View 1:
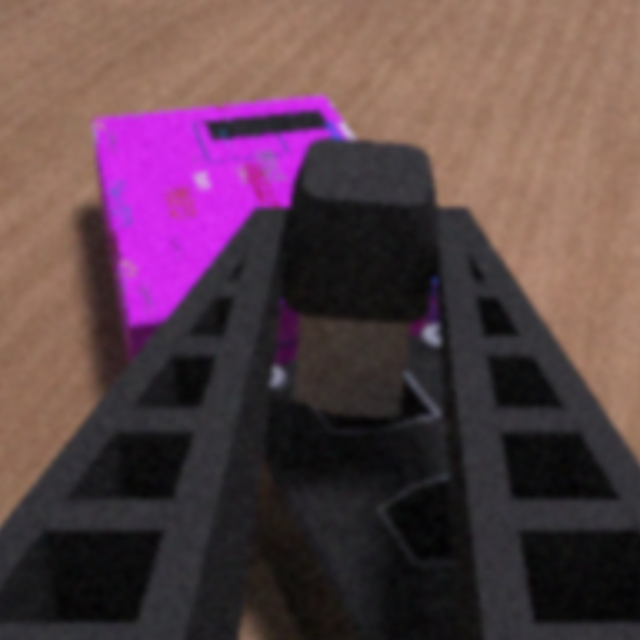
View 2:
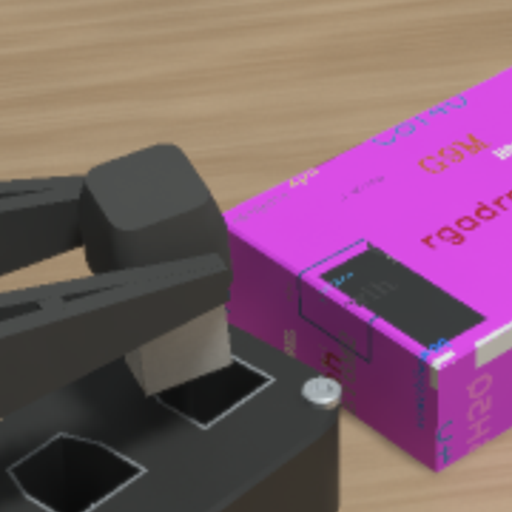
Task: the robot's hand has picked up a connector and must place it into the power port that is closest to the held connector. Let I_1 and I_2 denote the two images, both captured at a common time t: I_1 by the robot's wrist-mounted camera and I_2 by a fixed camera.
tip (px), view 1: (347, 381)
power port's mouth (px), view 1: (367, 398)
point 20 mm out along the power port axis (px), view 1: (366, 280)
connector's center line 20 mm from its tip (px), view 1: (358, 266)
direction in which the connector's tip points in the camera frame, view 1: [-0.09, 0.83, 0.55]
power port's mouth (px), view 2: (202, 382)
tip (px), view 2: (171, 351)
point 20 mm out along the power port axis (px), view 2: (198, 281)
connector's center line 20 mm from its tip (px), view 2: (157, 259)
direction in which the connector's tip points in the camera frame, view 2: [0.04, 0.70, 0.72]
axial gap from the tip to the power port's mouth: 5.7 mm
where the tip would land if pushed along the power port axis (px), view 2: (173, 379)
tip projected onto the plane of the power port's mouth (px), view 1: (348, 414)

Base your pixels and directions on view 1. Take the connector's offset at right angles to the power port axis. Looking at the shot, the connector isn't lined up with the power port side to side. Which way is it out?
Left

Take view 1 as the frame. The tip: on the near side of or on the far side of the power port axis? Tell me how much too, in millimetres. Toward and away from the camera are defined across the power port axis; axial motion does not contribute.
3.8 mm to the near side

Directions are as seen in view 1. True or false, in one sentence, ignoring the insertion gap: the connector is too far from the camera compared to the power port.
False, it is not too far from the camera.

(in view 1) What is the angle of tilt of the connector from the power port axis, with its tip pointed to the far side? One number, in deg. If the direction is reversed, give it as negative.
6.2

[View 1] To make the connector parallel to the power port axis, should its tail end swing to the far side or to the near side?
far side

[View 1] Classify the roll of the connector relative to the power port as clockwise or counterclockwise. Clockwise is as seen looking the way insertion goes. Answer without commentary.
clockwise

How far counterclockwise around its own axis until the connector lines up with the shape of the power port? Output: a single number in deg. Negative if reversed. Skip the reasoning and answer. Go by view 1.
23.4

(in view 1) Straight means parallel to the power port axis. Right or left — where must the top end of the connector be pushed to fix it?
It must be pushed to the left.

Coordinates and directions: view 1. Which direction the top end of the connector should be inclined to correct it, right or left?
It should be inclined to the left.
